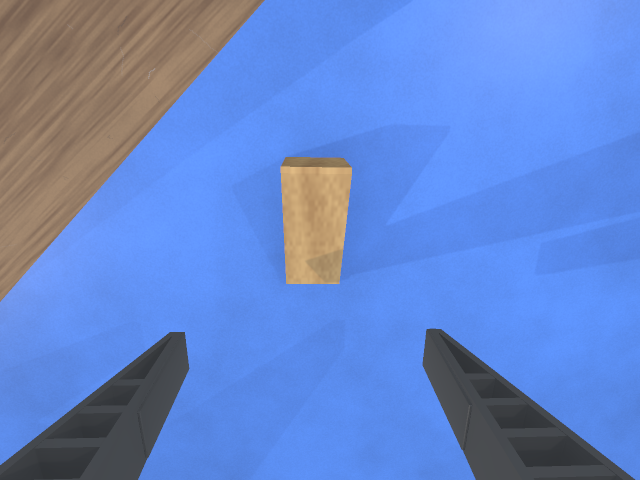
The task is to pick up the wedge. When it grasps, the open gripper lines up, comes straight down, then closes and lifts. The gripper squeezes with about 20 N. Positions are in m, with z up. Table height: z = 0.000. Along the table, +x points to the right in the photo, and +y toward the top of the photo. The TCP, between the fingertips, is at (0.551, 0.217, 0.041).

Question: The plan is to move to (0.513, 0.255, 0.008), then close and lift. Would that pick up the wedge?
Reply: No
